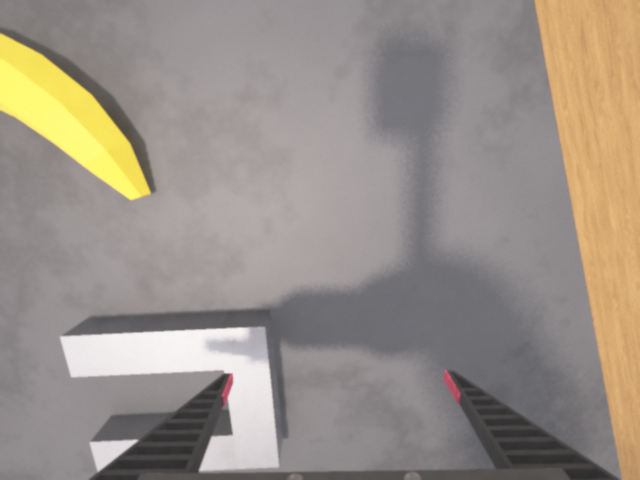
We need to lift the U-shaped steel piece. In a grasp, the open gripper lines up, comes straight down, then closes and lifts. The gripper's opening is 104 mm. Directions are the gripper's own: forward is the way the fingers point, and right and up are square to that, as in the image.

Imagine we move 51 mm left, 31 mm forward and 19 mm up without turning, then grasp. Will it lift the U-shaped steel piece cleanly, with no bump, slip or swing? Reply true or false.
false

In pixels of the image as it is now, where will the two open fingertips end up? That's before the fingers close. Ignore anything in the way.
(155, 313) and (337, 311)

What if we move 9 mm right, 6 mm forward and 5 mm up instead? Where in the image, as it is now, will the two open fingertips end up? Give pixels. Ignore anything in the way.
(254, 360) and (458, 358)
